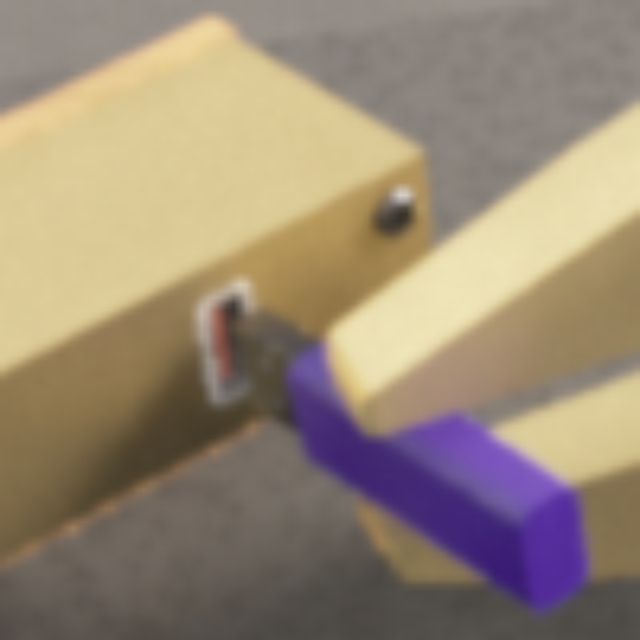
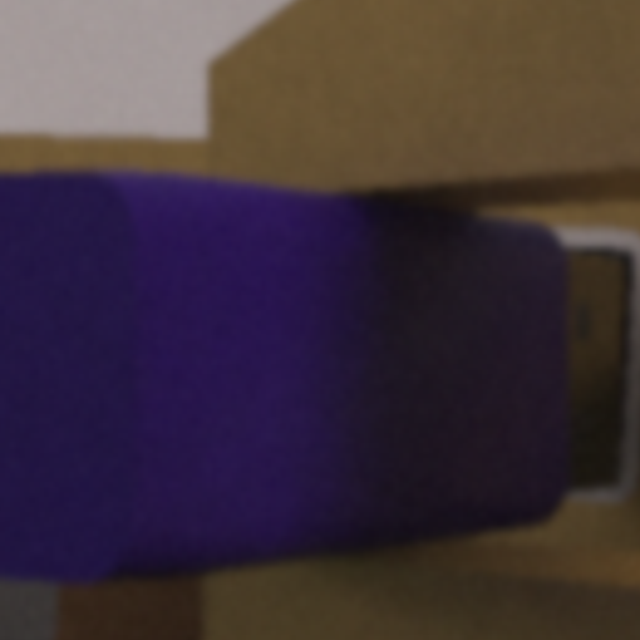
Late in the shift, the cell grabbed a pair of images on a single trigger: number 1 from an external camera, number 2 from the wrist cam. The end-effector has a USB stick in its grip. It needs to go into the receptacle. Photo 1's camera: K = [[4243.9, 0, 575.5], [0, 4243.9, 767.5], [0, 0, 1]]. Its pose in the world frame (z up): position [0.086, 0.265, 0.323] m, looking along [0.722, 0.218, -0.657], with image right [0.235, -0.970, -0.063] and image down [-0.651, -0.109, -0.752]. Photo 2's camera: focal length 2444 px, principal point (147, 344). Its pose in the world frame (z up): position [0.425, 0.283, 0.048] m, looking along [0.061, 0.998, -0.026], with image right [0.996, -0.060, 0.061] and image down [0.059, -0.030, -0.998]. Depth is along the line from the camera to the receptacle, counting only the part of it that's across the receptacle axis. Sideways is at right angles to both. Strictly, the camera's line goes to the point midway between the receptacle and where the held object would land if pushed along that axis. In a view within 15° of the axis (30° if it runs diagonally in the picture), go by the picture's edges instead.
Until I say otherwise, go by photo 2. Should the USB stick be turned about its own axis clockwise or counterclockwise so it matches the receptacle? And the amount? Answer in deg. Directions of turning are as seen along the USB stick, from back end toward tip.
Clockwise, 4°

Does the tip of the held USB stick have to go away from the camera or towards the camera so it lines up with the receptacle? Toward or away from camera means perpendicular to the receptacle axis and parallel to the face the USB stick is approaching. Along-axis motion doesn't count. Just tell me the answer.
Away

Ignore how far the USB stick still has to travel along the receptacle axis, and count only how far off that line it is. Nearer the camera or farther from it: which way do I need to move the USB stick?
Farther from it.

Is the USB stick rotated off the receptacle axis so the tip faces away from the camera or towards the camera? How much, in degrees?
0°

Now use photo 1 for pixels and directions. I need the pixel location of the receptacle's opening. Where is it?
(230, 344)

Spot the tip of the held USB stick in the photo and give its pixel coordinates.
(256, 353)

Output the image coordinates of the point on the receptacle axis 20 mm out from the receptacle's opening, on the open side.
(339, 417)

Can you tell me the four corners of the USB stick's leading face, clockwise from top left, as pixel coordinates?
(232, 321), (263, 302), (280, 385), (250, 404)

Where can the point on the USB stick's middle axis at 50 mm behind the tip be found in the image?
(546, 543)

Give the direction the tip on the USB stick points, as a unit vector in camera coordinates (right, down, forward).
[-0.66, -0.46, 0.59]

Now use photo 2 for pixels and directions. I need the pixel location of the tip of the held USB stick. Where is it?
(582, 373)

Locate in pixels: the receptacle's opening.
(582, 364)

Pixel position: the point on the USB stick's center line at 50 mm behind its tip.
(57, 375)

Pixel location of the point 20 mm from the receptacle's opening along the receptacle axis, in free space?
(422, 363)

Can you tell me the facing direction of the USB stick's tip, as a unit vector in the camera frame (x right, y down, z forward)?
[0.52, 0.01, 0.85]

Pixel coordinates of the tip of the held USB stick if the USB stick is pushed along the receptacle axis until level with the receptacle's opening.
(604, 373)

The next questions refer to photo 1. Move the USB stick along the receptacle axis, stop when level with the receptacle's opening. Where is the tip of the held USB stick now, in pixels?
(239, 342)

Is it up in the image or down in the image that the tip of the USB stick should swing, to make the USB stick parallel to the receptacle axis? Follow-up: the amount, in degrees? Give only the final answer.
0°
